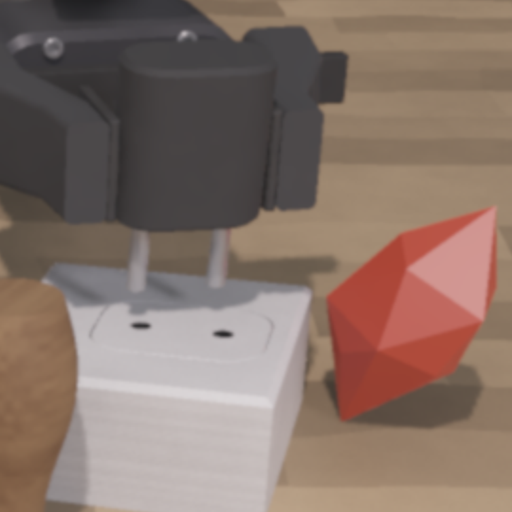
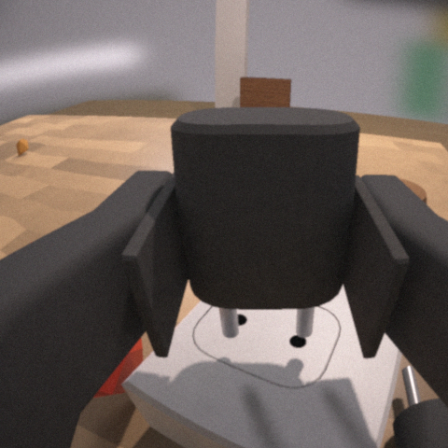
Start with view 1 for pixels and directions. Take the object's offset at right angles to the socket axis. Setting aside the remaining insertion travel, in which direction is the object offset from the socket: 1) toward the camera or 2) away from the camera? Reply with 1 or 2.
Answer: 2
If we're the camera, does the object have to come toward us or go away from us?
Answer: toward us
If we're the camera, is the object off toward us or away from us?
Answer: away from us
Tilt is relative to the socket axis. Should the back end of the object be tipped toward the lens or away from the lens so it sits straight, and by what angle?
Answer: Away from the lens, 3°
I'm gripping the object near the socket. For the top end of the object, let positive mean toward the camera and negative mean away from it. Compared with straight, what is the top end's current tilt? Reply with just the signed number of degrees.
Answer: 3
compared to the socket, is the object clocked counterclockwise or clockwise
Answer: counterclockwise
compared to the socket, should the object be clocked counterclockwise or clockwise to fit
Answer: clockwise
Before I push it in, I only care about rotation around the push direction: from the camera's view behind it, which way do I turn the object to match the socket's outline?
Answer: Clockwise
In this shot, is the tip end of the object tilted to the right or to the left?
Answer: It's tilted to the left.
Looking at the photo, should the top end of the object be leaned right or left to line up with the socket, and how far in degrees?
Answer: Left, 2°
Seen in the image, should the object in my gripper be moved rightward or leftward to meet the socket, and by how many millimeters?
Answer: Rightward, 2.0 mm
